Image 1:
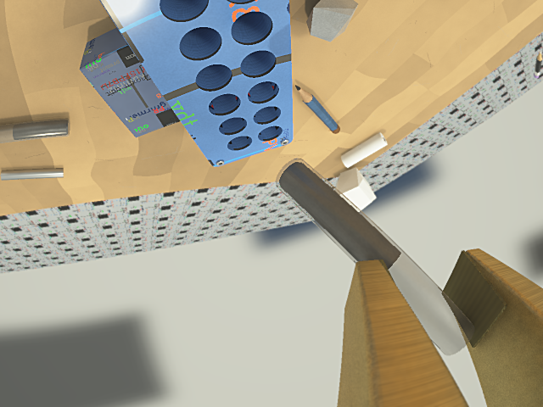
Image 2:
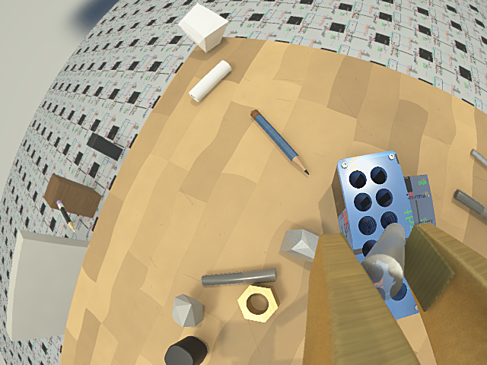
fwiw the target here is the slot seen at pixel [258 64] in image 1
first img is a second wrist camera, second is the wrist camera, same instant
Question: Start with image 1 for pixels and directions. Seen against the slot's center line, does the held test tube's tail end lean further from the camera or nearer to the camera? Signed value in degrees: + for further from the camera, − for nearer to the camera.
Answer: -4

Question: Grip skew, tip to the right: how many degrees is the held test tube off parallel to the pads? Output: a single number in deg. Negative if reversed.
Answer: -40

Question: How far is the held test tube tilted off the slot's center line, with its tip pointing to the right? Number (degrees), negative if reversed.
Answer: -26

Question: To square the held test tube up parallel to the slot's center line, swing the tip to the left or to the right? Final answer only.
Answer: right

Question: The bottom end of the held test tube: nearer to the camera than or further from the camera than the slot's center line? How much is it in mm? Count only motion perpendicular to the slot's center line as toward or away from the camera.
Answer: further, 6.6 mm

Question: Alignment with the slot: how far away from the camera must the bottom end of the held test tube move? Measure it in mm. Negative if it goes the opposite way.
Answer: -6.6

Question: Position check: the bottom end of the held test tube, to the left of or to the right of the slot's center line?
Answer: left

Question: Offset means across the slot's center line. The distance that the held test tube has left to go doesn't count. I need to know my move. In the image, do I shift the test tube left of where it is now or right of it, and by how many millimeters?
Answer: Right of it, 4.2 mm

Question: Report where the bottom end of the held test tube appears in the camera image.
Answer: (288, 172)

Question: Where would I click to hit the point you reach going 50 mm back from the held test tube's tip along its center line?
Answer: (409, 287)

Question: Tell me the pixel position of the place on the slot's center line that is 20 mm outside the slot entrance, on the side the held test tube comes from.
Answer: (275, 102)

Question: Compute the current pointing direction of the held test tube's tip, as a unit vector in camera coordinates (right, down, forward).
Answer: [-0.65, -0.66, 0.36]

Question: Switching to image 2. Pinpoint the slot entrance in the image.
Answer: (371, 249)

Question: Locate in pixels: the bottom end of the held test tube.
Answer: (394, 234)

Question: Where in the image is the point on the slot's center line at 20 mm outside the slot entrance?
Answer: (379, 249)

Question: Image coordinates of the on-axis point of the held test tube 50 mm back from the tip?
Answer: (387, 256)

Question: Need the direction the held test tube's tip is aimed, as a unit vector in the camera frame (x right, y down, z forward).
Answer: [0.64, 0.04, 0.77]

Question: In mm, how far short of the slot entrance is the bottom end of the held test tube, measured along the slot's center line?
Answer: 41.9 mm

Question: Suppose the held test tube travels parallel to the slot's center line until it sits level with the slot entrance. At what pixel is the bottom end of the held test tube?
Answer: (374, 238)

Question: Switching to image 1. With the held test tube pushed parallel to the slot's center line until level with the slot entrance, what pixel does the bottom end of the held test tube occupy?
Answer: (252, 79)

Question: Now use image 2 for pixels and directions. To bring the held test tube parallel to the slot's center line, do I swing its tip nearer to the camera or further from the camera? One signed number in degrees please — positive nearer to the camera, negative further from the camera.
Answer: 24

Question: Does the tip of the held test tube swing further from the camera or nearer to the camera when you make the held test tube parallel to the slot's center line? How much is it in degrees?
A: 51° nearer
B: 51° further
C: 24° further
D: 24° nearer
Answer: D

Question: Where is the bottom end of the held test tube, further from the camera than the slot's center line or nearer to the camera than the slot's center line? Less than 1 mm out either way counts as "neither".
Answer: further

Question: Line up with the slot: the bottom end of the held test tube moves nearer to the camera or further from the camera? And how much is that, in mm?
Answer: nearer, 2.7 mm
